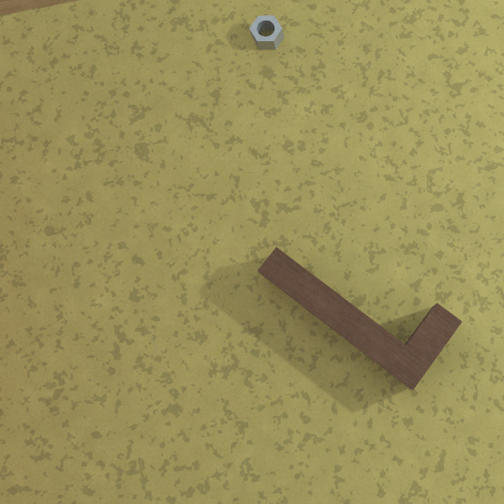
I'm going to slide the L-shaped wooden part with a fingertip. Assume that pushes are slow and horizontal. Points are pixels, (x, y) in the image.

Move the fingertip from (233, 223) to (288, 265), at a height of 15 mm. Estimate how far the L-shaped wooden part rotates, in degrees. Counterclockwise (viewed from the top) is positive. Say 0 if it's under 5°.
0
